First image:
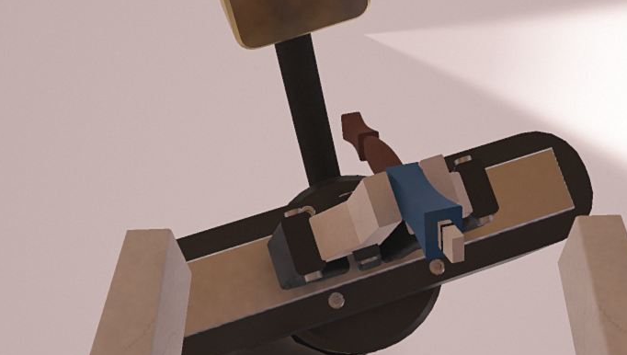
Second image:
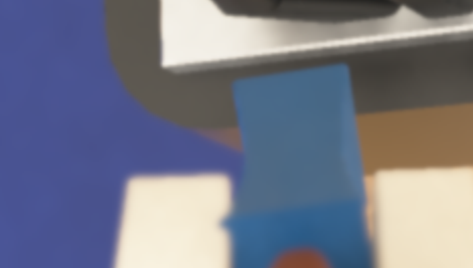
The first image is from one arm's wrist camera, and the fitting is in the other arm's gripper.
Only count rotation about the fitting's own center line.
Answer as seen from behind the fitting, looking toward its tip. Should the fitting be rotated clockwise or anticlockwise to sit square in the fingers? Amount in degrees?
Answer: Clockwise, 7°
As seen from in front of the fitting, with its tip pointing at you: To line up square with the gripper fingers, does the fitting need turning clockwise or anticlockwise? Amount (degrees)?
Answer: Anticlockwise, 7°
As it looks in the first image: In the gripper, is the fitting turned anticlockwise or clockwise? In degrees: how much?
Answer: Clockwise, 7°
